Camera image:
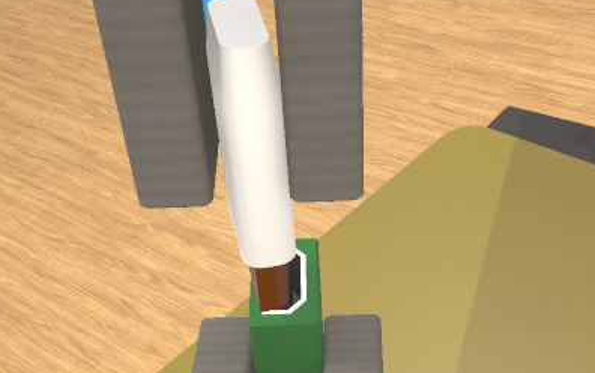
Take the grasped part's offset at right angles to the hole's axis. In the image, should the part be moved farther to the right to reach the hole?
Yes
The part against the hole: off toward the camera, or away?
toward the camera
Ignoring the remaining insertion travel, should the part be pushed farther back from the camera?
Yes.
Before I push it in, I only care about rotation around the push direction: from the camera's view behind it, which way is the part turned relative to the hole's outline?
Counterclockwise
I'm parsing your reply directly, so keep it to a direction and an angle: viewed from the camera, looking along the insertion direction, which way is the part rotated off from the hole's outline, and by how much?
counterclockwise 11°
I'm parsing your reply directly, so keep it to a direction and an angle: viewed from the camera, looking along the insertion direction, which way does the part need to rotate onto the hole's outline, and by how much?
clockwise 11°
